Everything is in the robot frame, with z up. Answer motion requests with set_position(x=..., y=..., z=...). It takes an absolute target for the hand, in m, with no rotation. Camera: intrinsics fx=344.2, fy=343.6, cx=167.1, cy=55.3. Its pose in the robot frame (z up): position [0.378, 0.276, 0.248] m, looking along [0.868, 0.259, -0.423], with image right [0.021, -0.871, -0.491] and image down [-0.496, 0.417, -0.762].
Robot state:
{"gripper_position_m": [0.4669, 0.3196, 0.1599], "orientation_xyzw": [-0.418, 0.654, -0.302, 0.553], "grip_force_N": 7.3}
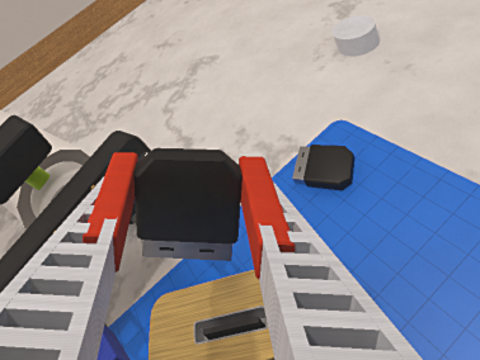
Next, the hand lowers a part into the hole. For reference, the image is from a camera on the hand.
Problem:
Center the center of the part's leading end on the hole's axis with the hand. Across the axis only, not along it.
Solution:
set_position(x=0.4640, y=0.3263, z=0.1599)
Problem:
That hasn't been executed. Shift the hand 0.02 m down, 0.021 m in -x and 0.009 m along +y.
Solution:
set_position(x=0.4459, y=0.3286, z=0.1399)
